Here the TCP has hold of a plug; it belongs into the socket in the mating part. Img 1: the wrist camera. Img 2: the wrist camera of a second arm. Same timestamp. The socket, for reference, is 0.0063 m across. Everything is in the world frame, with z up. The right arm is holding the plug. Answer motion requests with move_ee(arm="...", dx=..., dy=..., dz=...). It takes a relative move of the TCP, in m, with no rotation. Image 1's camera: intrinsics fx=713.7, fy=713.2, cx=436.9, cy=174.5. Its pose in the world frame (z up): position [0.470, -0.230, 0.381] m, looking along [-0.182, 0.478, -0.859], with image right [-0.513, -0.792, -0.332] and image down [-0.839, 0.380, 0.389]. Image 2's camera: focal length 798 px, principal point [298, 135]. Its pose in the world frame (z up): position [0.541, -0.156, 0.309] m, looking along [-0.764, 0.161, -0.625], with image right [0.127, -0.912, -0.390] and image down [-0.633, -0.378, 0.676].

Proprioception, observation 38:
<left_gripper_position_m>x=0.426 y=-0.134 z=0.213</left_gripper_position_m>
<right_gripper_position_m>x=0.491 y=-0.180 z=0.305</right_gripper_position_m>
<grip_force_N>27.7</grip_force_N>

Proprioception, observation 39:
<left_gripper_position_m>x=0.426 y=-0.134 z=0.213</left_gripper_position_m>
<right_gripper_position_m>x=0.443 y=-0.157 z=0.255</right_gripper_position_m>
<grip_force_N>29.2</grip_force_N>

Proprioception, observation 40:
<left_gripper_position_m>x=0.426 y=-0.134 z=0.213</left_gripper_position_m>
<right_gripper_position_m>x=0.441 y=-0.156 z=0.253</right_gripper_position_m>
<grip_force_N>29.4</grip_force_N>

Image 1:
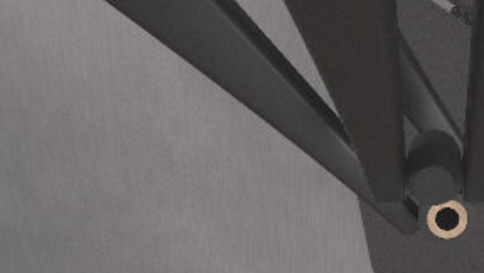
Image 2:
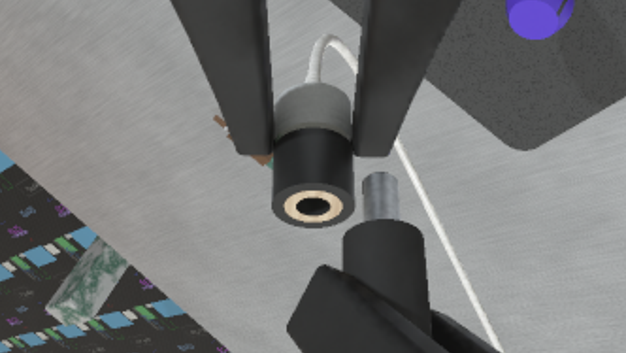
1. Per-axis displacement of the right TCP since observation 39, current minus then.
x=-0.002 y=0.001 z=-0.002
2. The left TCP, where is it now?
x=0.426 y=-0.134 z=0.213
